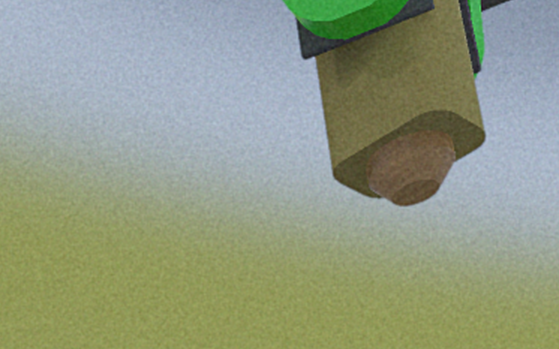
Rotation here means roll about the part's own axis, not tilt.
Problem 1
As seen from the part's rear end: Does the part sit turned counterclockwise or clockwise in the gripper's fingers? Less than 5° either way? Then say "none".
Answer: Clockwise

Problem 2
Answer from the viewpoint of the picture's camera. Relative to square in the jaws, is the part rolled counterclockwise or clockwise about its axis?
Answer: Counterclockwise

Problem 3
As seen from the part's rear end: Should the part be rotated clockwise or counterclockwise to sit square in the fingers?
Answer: Counterclockwise
